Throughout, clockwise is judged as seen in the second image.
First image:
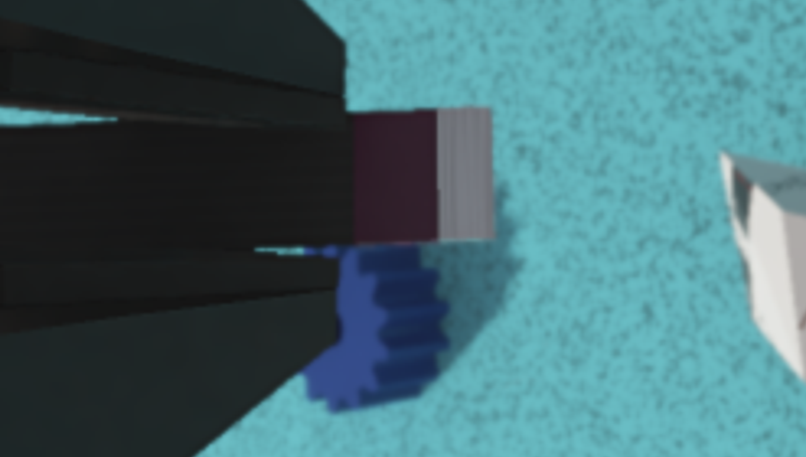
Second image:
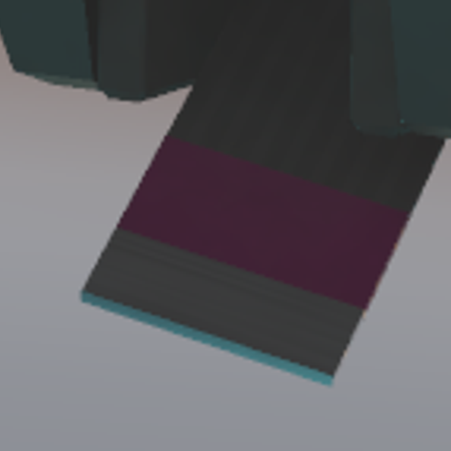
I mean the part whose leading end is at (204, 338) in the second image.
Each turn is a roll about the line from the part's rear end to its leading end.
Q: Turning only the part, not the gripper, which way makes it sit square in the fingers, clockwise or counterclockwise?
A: Counterclockwise
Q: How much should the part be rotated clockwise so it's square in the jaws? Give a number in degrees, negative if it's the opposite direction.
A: -18
